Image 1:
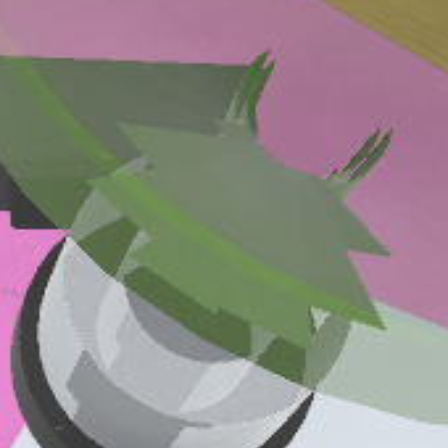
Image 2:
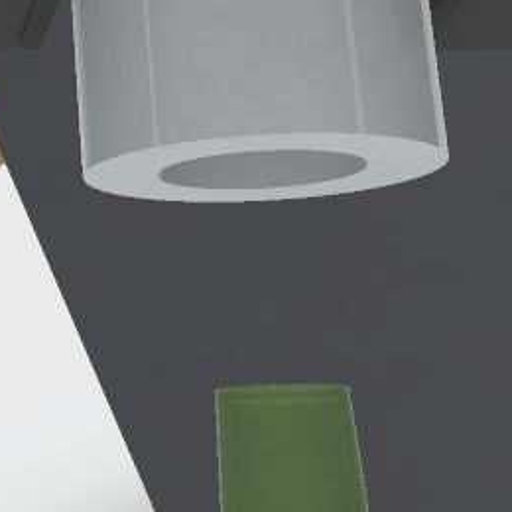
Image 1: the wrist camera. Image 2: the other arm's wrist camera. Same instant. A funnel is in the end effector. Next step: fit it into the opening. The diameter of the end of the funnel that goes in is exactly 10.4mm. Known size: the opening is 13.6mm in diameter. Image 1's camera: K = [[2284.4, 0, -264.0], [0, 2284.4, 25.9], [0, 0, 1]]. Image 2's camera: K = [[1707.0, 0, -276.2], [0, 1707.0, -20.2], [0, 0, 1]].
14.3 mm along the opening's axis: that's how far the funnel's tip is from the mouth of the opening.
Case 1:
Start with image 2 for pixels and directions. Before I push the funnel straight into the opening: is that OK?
Yes. It's lined up and straight, so push it straight in.
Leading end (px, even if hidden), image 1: [244, 225]
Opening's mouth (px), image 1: [208, 281]
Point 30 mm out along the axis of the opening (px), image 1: [288, 152]
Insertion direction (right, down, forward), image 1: [0.00, 0.40, 0.92]
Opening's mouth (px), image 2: [260, 170]
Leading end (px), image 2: [281, 388]
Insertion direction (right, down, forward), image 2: [0.00, -0.95, 0.30]
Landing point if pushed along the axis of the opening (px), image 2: [260, 170]
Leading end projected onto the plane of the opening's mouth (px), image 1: [209, 281]
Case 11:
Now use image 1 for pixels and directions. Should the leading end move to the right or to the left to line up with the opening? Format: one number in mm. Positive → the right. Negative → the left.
0
